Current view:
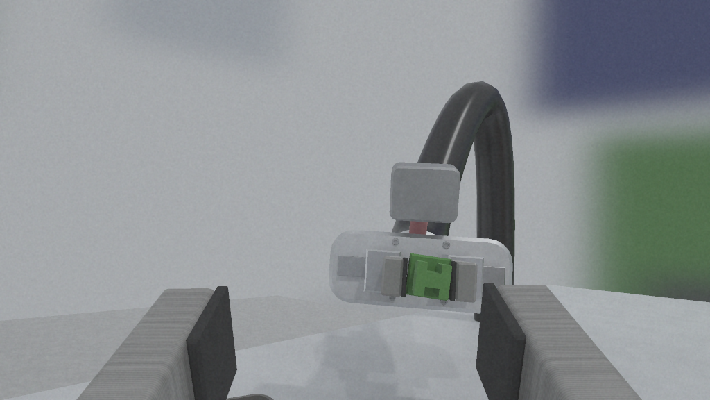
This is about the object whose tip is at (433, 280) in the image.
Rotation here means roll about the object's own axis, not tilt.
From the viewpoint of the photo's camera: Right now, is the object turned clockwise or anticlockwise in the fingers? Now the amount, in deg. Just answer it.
Clockwise, 4.2°
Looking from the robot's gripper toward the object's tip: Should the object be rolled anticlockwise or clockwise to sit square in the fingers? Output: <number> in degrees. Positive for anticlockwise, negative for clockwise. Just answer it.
-4.2
